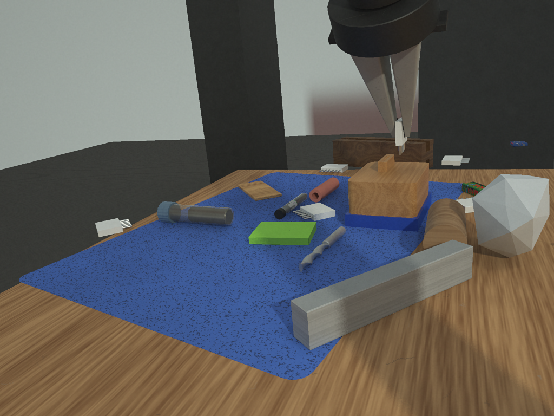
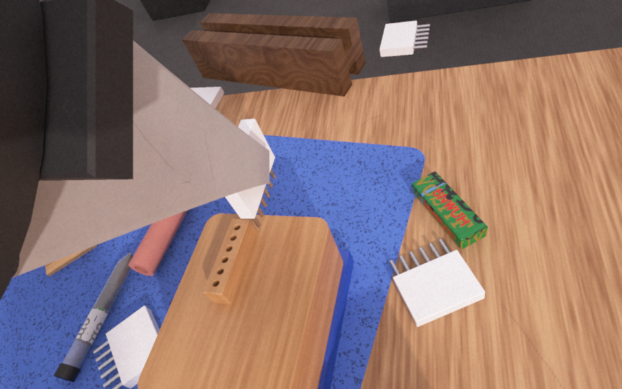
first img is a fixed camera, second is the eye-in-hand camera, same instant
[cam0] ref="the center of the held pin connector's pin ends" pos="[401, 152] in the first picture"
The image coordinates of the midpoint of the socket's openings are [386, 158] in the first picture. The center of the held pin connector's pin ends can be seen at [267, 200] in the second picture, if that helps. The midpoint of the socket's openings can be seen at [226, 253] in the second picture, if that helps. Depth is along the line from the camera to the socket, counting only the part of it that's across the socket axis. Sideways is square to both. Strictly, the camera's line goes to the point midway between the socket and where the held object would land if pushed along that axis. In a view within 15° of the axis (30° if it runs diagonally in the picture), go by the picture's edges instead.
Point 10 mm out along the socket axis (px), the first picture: [386, 147]
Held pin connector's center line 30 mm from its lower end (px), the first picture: [401, 121]
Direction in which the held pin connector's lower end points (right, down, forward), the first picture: [0.11, 0.95, 0.29]
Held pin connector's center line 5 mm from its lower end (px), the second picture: [262, 193]
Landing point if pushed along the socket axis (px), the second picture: [267, 200]
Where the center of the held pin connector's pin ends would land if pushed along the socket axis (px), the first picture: [401, 152]

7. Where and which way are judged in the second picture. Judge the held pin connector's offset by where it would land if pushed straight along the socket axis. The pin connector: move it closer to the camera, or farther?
Closer

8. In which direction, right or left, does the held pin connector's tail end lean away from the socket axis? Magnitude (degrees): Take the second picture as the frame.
Left, 1°

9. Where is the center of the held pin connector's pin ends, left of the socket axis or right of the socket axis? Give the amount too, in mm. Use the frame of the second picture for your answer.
Right, 25.8 mm

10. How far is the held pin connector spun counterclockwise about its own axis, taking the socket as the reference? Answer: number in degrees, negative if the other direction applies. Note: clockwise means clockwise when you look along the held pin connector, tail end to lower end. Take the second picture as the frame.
1
